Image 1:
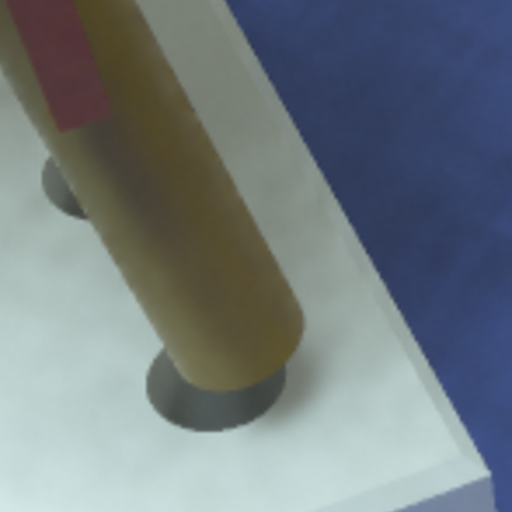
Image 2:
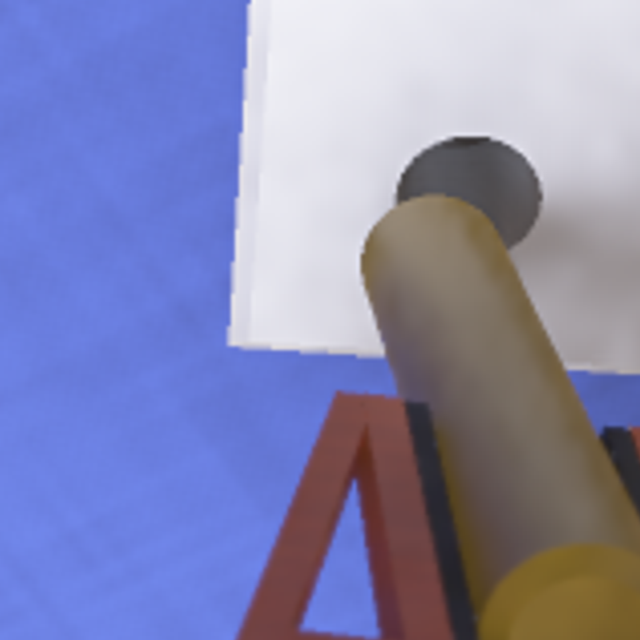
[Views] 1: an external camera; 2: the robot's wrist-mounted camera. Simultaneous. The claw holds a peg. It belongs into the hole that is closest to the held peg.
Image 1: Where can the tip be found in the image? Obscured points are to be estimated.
(244, 347)

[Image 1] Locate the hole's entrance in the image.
(216, 378)

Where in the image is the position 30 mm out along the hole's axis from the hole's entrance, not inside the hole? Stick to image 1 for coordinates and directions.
(157, 113)

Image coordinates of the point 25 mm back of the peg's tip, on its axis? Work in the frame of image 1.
(124, 134)

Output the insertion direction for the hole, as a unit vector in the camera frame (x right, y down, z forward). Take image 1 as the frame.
[0.00, 0.60, 0.80]

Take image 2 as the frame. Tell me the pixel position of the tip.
(429, 257)

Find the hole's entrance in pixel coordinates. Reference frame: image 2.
(468, 199)

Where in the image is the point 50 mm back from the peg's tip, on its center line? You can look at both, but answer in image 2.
(543, 539)

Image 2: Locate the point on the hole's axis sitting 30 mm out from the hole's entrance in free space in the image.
(488, 415)

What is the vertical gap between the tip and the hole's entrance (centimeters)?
0.56 cm

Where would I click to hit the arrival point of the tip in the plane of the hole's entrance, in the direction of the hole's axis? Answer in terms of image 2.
(427, 220)

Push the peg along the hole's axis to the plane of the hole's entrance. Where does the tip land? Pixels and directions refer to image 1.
(254, 394)

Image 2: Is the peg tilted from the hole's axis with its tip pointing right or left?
left

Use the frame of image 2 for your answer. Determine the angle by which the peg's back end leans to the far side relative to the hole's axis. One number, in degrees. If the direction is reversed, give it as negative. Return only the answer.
-11

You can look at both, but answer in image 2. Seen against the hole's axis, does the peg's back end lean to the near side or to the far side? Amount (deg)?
near side, 11 degrees

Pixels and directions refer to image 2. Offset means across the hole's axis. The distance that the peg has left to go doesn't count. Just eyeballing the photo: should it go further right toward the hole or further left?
It should go further right.
